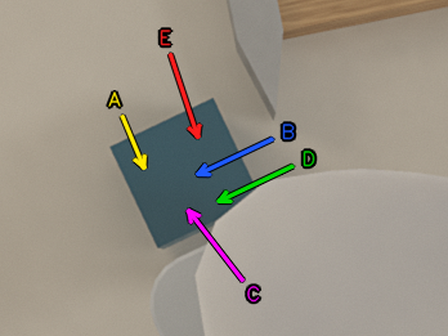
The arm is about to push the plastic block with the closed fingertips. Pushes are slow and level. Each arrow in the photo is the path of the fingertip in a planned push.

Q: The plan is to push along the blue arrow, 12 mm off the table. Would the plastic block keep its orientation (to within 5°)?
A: Yes

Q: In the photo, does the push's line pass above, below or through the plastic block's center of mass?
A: Through it

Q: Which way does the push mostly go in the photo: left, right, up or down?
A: left
